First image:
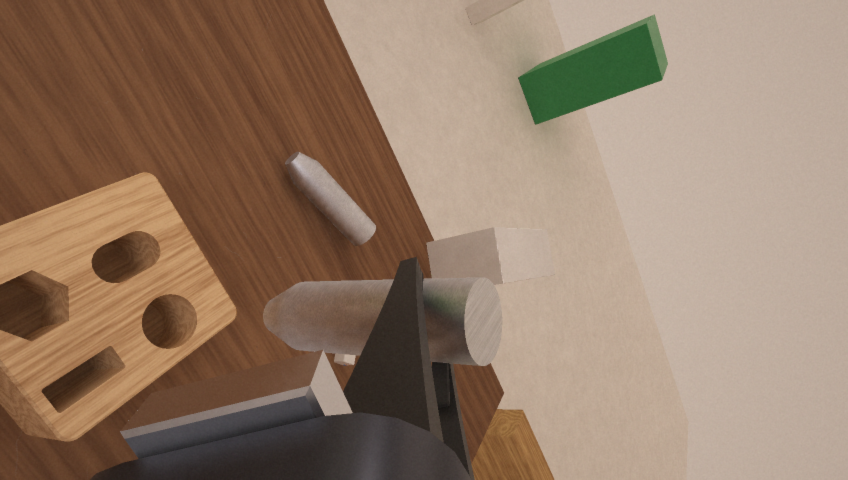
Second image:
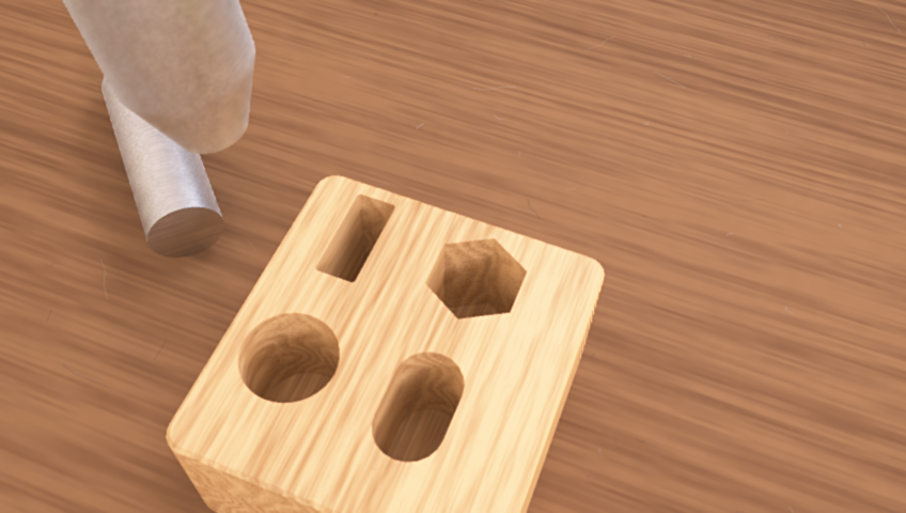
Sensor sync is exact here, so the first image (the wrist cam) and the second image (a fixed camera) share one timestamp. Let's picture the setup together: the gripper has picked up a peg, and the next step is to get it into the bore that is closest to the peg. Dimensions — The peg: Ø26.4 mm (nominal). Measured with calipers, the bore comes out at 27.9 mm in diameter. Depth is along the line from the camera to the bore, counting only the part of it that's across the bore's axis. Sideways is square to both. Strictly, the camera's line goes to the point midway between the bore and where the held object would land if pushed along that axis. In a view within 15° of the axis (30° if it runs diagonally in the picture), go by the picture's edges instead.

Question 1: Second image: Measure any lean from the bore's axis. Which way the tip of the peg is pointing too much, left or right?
It points too much to the right.

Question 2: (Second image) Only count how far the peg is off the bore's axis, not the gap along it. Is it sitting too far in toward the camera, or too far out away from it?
Too far out away from it

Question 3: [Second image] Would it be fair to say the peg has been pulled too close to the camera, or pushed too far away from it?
pushed

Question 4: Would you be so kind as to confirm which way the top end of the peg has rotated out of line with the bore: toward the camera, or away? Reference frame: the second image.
Away

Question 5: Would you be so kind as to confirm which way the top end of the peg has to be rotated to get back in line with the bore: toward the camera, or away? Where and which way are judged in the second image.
Toward

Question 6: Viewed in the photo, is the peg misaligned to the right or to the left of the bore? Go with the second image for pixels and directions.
Left
